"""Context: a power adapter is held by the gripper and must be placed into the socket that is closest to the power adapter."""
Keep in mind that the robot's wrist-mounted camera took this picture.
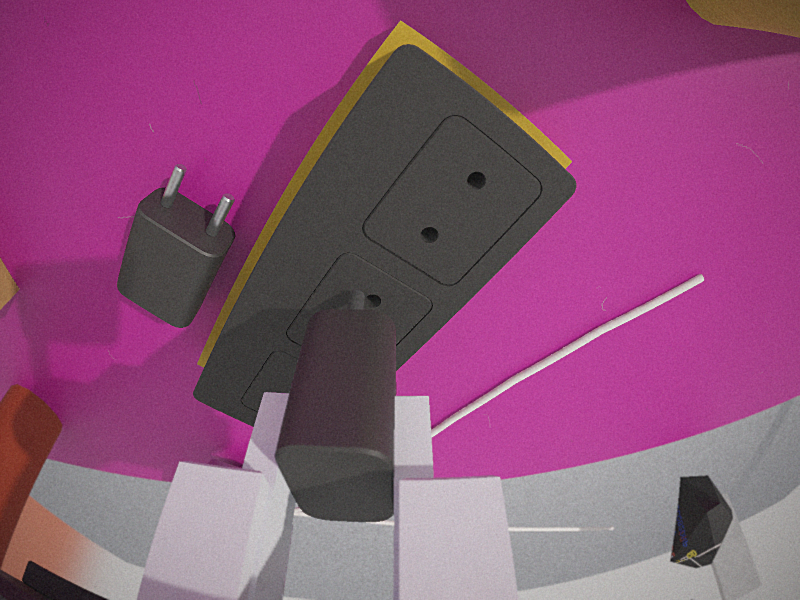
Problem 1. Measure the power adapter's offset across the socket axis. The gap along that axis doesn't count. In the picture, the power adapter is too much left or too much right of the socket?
Too much right
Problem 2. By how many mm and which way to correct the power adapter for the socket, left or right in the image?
1.1 mm left
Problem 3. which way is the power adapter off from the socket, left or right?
right
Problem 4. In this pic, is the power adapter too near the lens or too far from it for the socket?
Too near
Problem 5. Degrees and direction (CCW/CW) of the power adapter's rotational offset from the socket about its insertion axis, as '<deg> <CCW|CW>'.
36 CCW
